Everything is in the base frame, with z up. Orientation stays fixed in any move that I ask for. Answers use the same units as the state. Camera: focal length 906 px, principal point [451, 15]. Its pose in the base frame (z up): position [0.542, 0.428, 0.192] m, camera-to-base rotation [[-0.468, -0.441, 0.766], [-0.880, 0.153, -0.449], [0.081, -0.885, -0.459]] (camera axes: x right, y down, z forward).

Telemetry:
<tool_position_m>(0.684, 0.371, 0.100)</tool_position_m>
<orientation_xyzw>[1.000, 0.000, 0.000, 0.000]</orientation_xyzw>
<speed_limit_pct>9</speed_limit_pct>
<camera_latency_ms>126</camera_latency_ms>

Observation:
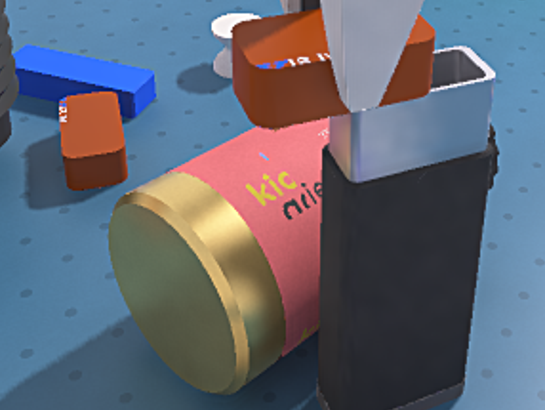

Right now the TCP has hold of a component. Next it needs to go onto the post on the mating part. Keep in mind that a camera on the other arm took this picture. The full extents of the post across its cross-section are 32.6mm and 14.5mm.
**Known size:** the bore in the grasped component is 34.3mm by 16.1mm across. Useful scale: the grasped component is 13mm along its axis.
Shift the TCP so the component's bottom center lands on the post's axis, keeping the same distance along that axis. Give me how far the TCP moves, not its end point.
(0.000, -0.018, 0.000)

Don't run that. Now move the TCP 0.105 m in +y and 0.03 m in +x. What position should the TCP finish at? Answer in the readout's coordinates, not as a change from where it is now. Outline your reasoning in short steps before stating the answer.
Now at (0.684, 0.371, 0.100)
Move by (0.030, 0.105, 0.000)
x: 0.684 + 0.030 = 0.714
y: 0.371 + 0.105 = 0.476
z: 0.100 + 0.000 = 0.100
Answer: (0.714, 0.476, 0.100)
